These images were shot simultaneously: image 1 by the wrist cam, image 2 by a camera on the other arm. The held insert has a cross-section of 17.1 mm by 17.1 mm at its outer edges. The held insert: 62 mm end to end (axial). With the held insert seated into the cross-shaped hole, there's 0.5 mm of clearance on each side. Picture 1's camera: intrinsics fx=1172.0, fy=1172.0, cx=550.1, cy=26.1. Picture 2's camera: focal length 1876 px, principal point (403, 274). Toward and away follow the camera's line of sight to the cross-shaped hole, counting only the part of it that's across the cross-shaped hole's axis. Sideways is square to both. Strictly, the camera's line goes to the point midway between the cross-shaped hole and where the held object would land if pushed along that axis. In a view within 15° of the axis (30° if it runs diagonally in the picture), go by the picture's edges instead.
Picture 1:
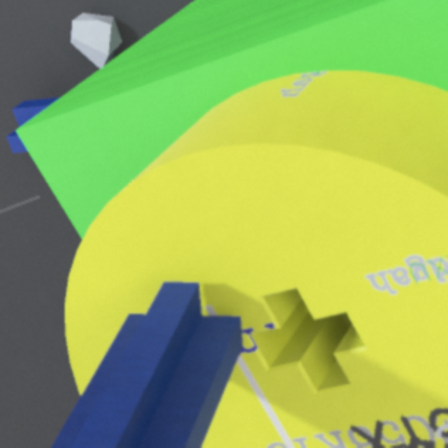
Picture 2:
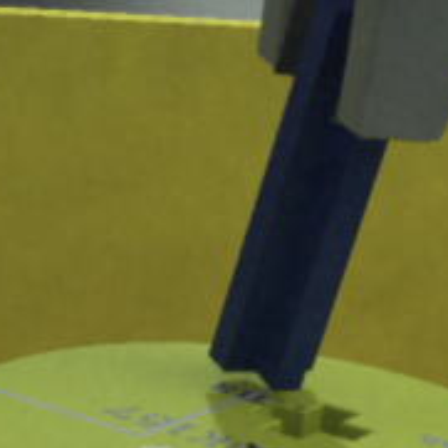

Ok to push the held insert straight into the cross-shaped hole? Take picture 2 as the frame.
No. Swing the held insert's tail end 10 degrees to the left and 9 degrees further from the camera, pivoting on its tip. Twist it 25 degrees anticlockwise, as seen from its tail end. Move the held insert 9.1 mm to the right and 15.7 mm nearer to the camera. Then push it straight in.
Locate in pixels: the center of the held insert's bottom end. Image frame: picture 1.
(187, 327)
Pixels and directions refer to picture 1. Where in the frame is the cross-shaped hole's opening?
(305, 342)
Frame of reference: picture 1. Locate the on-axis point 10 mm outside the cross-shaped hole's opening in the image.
(276, 385)
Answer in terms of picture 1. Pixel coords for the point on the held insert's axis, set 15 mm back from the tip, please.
(156, 391)
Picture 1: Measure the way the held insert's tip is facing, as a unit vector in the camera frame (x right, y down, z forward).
[0.00, -0.36, 0.93]
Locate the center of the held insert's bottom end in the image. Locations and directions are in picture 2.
(259, 364)
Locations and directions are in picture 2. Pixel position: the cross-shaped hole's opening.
(311, 420)
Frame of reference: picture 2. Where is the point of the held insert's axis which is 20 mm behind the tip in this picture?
(295, 255)
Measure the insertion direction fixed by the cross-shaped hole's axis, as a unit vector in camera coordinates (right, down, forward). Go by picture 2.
[-0.13, 0.97, 0.23]
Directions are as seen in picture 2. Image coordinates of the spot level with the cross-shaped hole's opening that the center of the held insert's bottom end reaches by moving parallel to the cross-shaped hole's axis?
(257, 384)
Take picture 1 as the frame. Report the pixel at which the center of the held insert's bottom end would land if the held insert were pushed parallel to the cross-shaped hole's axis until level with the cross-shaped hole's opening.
(197, 314)
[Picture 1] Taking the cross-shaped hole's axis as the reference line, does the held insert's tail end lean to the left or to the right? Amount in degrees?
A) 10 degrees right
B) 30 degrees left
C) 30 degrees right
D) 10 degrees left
A
